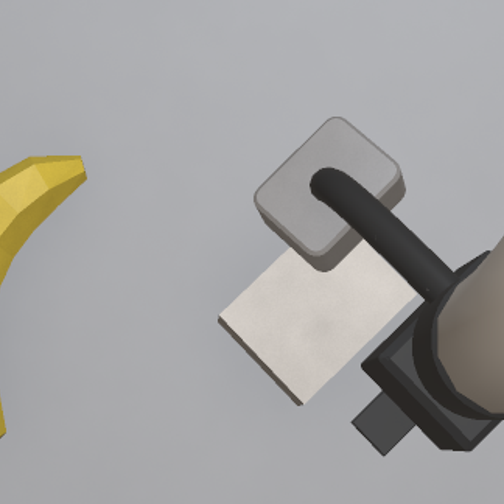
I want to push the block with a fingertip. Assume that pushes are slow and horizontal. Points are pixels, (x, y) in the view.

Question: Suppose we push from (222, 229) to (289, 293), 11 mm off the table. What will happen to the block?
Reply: It slides along with almost no turn.
